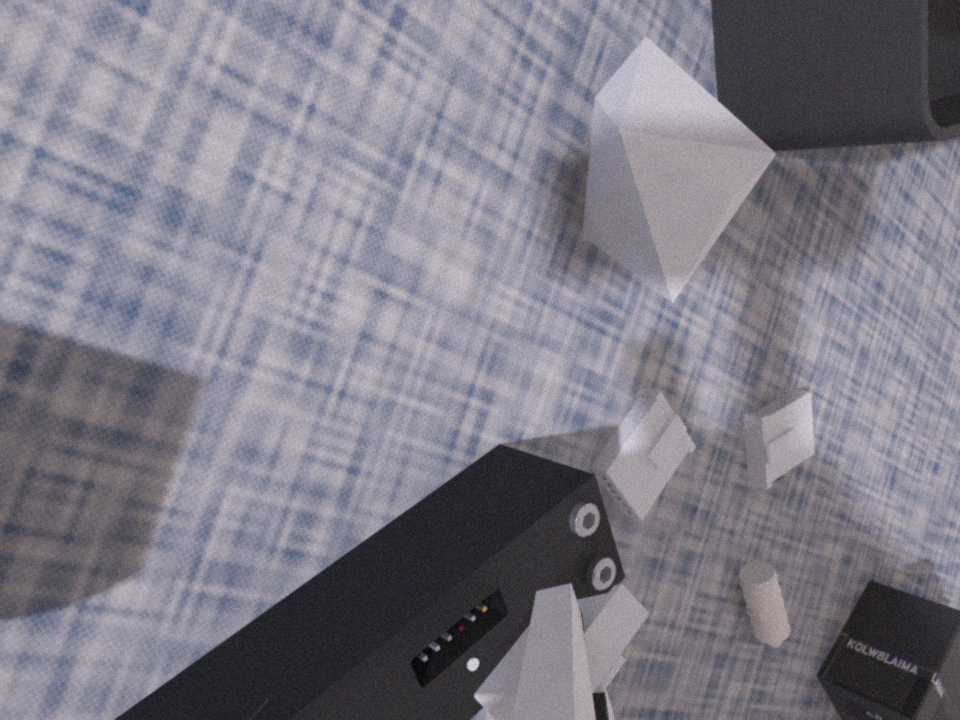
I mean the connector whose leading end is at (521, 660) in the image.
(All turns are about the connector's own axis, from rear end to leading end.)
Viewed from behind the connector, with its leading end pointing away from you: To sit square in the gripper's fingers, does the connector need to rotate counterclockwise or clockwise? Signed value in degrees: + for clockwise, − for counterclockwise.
9

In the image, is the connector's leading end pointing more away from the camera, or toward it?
Away
